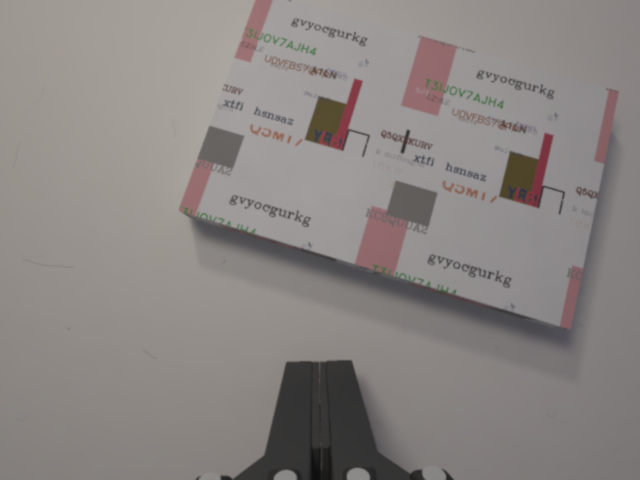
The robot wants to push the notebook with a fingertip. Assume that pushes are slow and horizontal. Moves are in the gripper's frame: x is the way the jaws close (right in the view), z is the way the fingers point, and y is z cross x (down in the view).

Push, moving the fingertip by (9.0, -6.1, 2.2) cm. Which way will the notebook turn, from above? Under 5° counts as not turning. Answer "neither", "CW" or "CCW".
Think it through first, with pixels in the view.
The push goes from (319, 392) to (561, 200).
In the view, it goes mostly right.
The center of mass is at (401, 155).
The push's line passes below the center of mass.
Pushing right, below the center of mass, turns it counterclockwise.
Answer: CCW

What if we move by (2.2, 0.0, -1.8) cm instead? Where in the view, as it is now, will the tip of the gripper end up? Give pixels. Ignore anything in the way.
(396, 426)
